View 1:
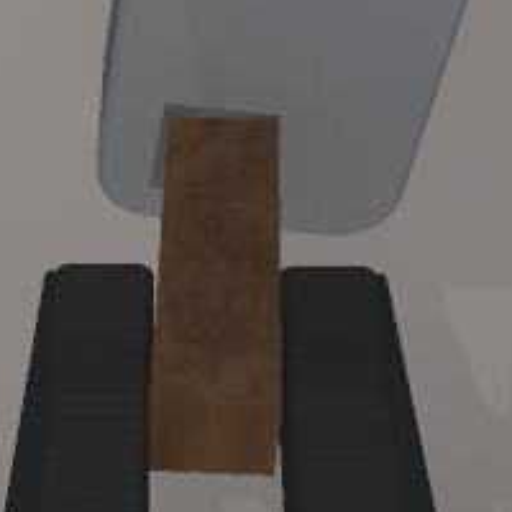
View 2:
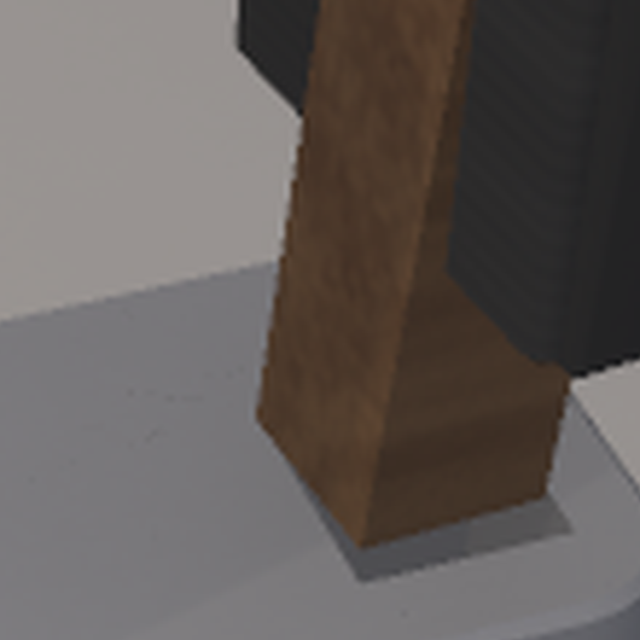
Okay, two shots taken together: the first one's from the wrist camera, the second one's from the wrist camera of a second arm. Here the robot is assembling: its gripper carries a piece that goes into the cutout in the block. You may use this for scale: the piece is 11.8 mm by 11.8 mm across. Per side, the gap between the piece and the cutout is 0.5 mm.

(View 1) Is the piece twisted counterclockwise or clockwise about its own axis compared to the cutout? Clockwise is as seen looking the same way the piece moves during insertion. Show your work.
Across its leading end, its midline runs from (168, 154) to (275, 158)
Matched to the cutout, that would run from (168, 149) to (274, 163)
So it's rolled about 8° counterclockwise
Answer: counterclockwise
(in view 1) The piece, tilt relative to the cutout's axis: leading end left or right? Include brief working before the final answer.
Leading end at (221, 156)
30 mm back along its center line: (215, 388)
If it were straight, that would be at (228, 373)
The difference has a component of 14.1 px left
At about 10.66 px/mm, that's 14.1 / 10.66 = 1.3 mm
Its rear end leans asin(1.3 / 30) = 2° that way, so its leading end points right
Answer: right
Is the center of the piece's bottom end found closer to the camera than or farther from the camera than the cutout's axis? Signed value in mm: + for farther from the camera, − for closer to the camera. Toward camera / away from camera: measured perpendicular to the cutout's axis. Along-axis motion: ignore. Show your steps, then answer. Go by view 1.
View 1: leading end at (221, 156), cutout at (213, 152)
View 2: leading end at (399, 458), cutout at (422, 486)
Let g be the gap along the axis, d the offset away from view 1's camera, and s the offset to the right in view 1
s ≈ 0.9 mm
In view 1 it looks 0.4 mm out along the axis: 0.67 g + 0.74 d = 0.4
In view 2 it looks -1.4 mm across the axis (right is positive): 0.8 d - 0.6 s = -1.4
Solving: g = 1.8 mm, d = -1.1 mm
Answer: -1.1
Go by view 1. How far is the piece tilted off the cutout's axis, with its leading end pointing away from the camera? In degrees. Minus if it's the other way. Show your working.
If it were straight, the piece would be seen about 43° from end-on
It's seen about 47° from end-on
Its rear end leans 47 - 43 = 4° farther from the camera, so its leading end points closer to the camera
Answer: -4
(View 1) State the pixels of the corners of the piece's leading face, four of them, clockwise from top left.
(168, 116), (278, 120), (272, 194), (167, 190)
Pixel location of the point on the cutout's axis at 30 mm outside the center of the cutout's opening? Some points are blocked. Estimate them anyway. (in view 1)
(219, 366)
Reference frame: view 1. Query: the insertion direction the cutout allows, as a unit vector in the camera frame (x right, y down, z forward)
[0.00, -0.63, 0.77]
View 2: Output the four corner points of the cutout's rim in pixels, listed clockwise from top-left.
(273, 441), (482, 392), (575, 532), (360, 584)
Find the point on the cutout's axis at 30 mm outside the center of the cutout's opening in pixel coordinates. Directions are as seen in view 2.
(462, 24)
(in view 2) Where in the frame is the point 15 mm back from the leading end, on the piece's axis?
(441, 238)
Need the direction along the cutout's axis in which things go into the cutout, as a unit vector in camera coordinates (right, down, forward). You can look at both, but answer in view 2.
[0.00, 0.68, 0.73]
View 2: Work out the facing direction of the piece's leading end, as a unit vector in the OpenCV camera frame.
[-0.08, 0.68, 0.73]
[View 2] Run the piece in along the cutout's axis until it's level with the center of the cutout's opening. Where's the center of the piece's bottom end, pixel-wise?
(397, 483)
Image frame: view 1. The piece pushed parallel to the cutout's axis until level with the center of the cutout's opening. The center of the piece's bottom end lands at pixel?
(221, 145)
